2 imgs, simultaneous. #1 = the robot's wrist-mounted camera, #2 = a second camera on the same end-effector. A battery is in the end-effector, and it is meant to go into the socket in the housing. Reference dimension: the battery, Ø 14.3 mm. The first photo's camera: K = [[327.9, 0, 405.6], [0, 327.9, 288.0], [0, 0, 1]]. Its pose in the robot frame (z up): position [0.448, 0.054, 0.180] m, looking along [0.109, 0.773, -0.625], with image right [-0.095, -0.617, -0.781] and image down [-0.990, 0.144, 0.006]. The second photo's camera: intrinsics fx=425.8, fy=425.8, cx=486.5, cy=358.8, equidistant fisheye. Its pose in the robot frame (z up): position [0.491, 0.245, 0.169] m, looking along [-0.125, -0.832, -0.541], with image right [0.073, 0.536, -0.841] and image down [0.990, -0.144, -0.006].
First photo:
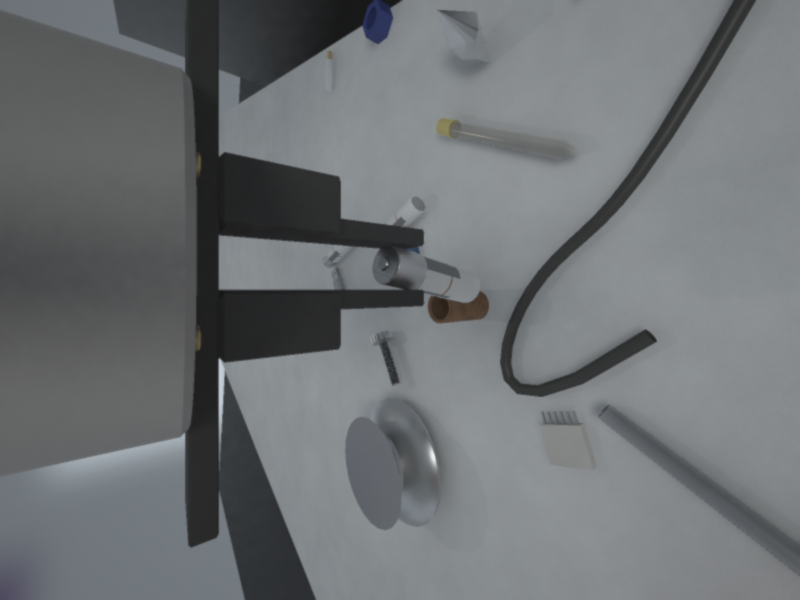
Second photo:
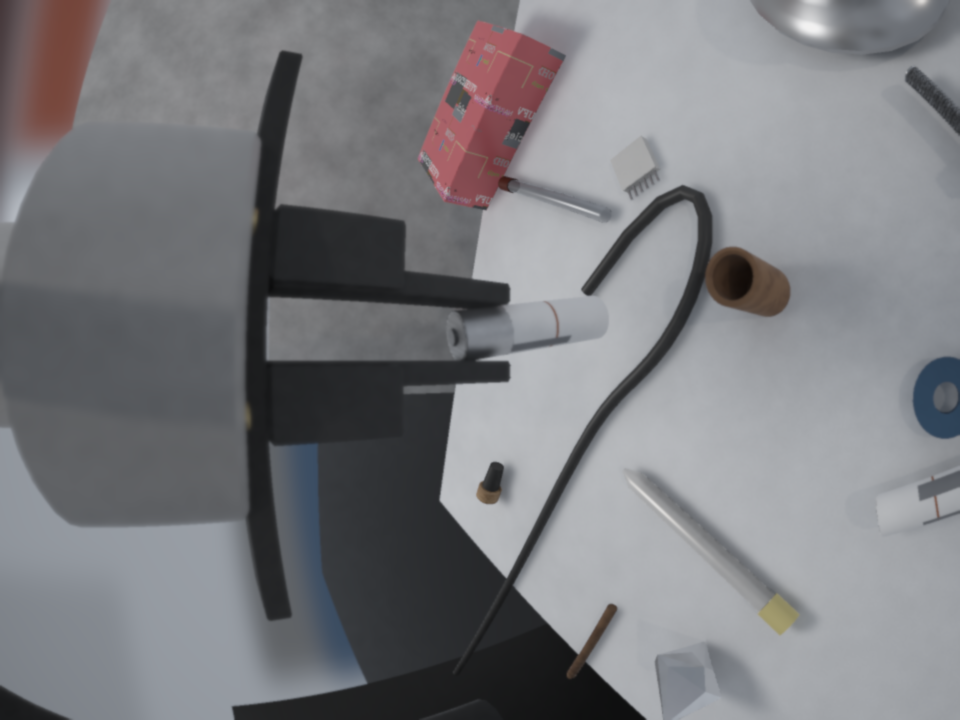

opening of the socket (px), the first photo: [438, 307]
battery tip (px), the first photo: [466, 287]
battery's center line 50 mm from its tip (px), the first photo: [385, 264]
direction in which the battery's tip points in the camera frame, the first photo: [0.70, 0.16, 0.70]
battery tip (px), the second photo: [595, 317]
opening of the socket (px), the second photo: [731, 276]
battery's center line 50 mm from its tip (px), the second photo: [455, 337]
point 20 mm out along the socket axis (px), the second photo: [701, 265]
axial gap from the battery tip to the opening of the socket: 21.3 mm
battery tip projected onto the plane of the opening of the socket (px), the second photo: [634, 321]
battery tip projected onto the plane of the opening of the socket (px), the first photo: [495, 287]
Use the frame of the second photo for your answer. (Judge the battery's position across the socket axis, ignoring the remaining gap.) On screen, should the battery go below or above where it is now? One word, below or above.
above
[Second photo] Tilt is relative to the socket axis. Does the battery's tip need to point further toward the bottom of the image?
Yes
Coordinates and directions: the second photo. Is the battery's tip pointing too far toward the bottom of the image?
No
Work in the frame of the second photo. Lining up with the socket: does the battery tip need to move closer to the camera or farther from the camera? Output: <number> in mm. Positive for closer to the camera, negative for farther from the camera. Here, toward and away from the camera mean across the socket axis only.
35.7
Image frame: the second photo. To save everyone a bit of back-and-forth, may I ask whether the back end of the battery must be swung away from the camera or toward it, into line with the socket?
Toward
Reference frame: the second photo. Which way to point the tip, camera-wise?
Away from the camera.
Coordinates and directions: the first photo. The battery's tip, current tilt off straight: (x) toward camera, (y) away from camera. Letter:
y
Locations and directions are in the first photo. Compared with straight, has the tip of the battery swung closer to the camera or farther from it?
farther
